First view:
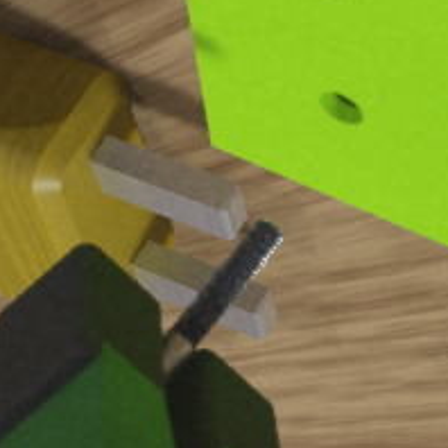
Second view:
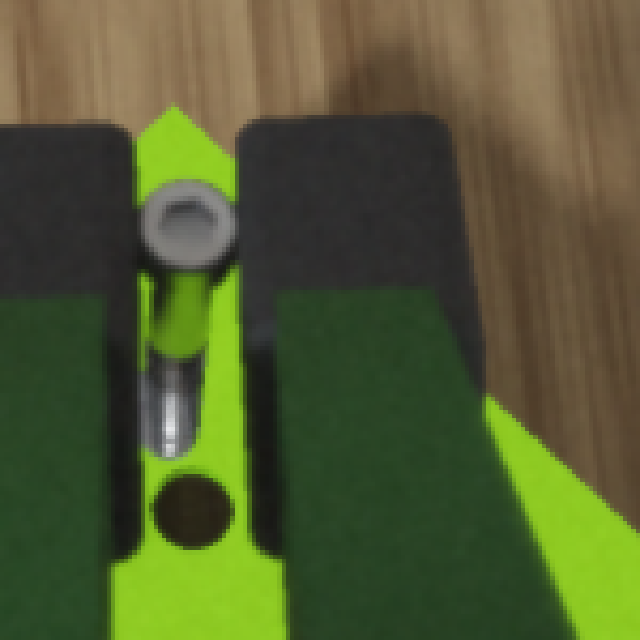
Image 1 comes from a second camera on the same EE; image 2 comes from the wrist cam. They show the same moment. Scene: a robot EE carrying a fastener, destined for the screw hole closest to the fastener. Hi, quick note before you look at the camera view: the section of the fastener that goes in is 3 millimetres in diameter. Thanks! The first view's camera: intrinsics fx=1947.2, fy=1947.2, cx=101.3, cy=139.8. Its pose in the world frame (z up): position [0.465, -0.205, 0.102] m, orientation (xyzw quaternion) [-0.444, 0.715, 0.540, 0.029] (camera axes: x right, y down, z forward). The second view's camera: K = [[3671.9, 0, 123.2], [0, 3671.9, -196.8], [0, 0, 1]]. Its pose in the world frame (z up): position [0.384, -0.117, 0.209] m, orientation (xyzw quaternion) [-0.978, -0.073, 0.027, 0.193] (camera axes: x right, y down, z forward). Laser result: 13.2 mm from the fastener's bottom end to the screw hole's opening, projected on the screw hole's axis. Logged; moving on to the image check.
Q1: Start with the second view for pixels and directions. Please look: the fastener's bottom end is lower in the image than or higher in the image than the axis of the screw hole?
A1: higher
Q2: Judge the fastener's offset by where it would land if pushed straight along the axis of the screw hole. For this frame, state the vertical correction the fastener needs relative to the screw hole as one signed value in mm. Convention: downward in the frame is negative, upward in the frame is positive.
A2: -1.0 mm
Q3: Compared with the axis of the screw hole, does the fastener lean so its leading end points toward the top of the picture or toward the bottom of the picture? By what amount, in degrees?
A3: 9 deg down
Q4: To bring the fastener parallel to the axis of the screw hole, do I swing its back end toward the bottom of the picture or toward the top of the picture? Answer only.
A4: down
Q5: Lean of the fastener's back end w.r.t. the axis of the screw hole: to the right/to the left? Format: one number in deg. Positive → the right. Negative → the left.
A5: 3
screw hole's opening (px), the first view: [340, 108]
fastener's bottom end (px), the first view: [271, 228]
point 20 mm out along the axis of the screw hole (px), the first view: [232, 279]
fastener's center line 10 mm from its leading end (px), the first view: [203, 313]
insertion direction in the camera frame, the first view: [0.52, -0.75, 0.42]
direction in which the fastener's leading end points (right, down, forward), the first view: [0.62, -0.72, 0.30]
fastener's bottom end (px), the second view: [168, 433]
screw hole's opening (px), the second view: [192, 507]
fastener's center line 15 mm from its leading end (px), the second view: [180, 313]
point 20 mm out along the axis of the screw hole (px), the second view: [189, 422]
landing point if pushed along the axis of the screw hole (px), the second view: [172, 488]
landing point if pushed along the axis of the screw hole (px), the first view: [341, 117]
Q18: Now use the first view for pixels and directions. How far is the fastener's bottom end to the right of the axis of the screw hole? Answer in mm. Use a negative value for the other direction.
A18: 0.5
